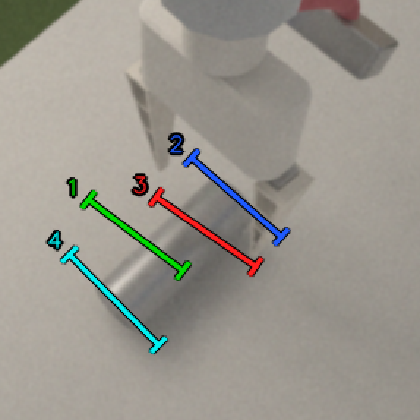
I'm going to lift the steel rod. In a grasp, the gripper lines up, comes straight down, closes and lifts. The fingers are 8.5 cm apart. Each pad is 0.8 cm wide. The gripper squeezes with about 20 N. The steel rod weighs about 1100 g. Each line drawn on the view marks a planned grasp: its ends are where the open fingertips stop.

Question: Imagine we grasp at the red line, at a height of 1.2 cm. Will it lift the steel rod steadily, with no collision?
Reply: No.
